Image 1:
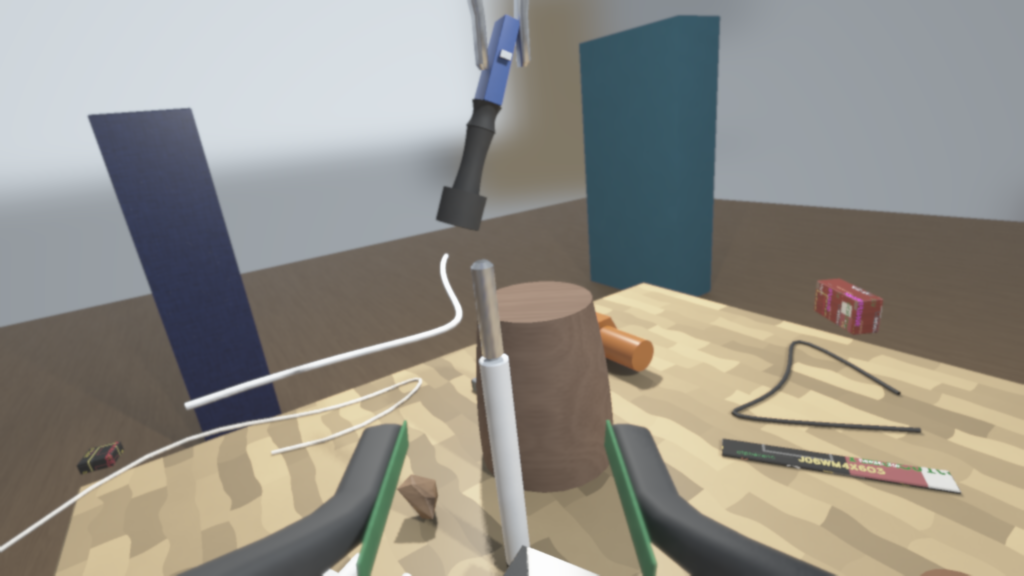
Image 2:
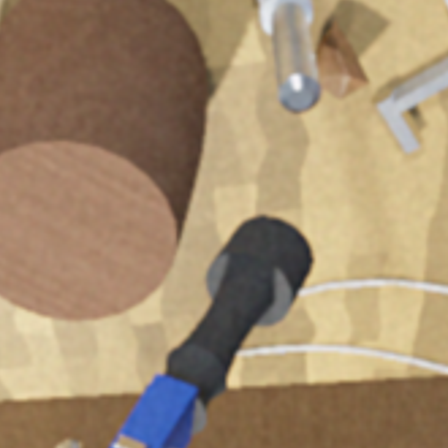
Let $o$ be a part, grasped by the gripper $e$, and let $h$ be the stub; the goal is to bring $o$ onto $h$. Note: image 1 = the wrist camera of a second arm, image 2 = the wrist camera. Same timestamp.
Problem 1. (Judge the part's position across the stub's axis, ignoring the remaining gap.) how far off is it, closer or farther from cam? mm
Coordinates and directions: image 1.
farther, 29.5 mm
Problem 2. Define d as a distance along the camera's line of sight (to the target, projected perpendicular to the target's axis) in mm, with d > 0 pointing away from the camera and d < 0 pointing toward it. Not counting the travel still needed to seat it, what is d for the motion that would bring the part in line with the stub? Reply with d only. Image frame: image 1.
-29.5
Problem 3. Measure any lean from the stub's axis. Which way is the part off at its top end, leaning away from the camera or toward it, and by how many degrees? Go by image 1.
Away from the camera, 8°
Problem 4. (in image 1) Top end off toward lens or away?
away
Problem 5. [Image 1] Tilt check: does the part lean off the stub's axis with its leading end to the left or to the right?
Left
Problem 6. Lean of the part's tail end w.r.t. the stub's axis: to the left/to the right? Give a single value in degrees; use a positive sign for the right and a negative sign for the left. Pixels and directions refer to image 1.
22
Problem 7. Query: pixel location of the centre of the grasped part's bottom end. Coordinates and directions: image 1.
[457, 225]
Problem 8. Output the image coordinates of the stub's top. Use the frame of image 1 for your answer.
[481, 261]
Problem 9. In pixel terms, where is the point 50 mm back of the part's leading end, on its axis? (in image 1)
[487, 101]
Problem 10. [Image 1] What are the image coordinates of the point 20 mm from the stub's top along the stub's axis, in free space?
[474, 205]
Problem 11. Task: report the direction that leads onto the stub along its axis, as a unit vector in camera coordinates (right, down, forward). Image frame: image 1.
[0.10, 0.94, 0.33]
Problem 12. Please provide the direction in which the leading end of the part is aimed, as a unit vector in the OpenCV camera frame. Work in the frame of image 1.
[-0.26, 0.95, 0.15]
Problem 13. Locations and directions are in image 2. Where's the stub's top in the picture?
[300, 98]
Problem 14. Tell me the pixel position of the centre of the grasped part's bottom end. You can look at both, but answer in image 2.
[272, 252]
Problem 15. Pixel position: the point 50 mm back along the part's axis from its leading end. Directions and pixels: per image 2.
[171, 412]
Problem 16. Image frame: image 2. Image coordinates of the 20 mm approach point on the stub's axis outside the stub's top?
[309, 153]
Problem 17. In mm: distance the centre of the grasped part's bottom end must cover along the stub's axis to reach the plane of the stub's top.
8.4 mm
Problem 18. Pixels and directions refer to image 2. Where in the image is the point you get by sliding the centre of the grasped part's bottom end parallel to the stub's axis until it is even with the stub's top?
[270, 228]
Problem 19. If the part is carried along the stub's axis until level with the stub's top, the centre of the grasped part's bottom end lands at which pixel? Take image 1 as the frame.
[459, 245]
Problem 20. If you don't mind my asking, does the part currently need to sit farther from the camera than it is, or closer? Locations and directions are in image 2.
closer
